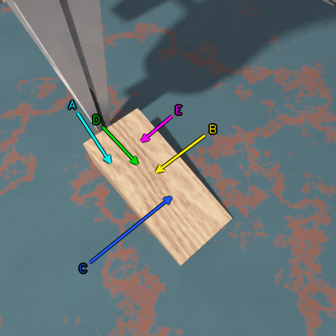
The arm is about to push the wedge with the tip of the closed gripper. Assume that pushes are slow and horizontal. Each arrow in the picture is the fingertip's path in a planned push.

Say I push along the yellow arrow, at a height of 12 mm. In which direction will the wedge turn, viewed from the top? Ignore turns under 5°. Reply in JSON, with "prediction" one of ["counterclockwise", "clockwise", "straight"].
{"prediction": "clockwise"}
